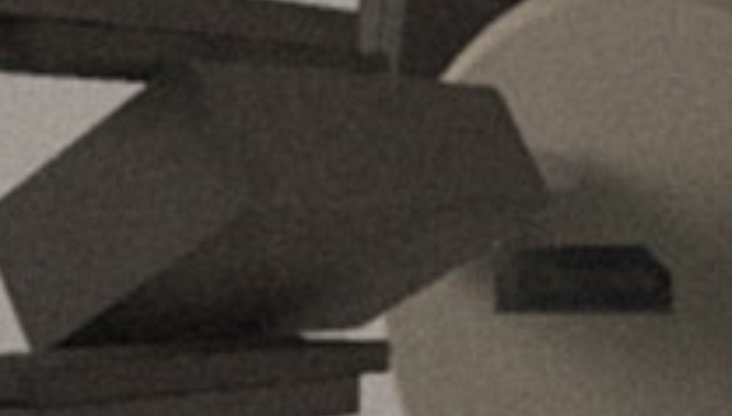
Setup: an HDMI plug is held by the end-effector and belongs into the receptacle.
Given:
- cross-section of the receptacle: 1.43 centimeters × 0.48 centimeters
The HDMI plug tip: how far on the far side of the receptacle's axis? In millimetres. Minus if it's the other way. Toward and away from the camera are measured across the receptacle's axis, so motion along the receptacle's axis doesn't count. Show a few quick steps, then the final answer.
Tip at (495, 210), receptacle at (579, 280)
Gap along the axis ≈ 0.6 mm
Pushed straight in, it lands at (500, 210)
Its miss has a component of 74.1 px farther from the camera
Scale that way ≈ 12.14 px/mm
Offset = 74.1 / 12.14 = 6.1 mm
=> 6.1
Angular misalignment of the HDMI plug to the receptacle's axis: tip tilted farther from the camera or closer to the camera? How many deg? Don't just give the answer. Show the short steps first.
Tip at (495, 210)
30 mm back along its center line: (231, 210)
If it were straight, that would be at (207, 225)
The difference has a component of 24.1 px closer to the camera
At about 12.6 px/mm, that's 24.1 / 12.6 = 1.9 mm
Its rear end leans asin(1.9 / 30) = 4° that way, so its tip points farther from the camera
=> Farther, 4°
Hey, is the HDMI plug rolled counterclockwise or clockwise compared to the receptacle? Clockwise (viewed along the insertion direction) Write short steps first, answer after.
Across its tip, its midline runs from (481, 182) to (508, 238)
Matched to the receptacle, that would run from (494, 178) to (495, 242)
So it's rolled about 28° counterclockwise
=> Counterclockwise
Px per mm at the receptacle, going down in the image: 14.6
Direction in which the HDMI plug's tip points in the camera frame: [0.60, 0.00, 0.80]
